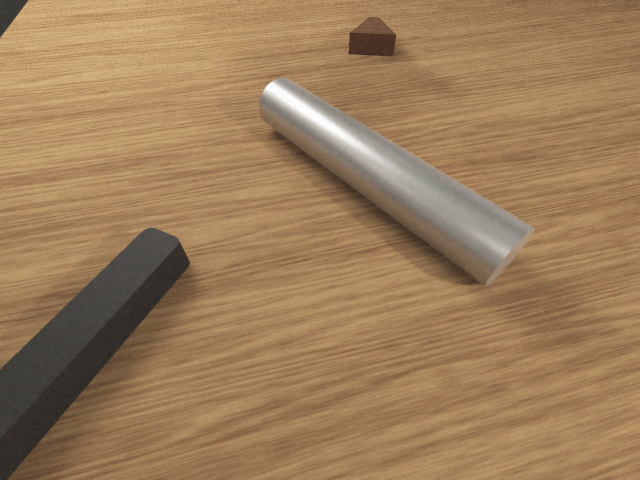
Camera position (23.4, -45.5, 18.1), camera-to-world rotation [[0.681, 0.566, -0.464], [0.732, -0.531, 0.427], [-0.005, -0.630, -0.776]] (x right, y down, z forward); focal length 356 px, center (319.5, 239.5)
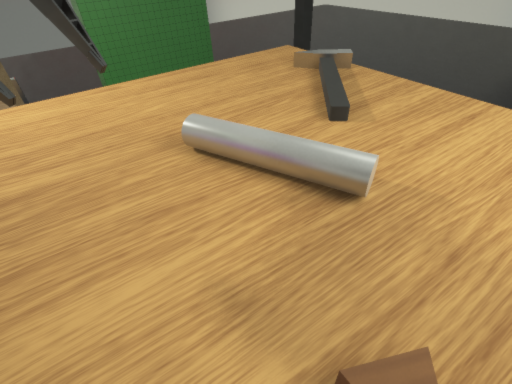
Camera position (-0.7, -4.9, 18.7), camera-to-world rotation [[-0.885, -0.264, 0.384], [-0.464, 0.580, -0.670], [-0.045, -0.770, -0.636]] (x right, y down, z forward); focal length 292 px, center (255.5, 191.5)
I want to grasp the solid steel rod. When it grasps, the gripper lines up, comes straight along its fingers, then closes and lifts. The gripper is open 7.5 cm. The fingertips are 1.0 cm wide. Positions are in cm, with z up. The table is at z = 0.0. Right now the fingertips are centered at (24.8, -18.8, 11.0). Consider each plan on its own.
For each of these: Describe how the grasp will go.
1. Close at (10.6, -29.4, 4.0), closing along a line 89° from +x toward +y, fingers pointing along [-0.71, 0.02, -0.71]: It slips out of the fingers as they lift.
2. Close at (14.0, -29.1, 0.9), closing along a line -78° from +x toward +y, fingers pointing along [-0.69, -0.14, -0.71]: It swings in the fingers, since they grip too far from its center of mass.
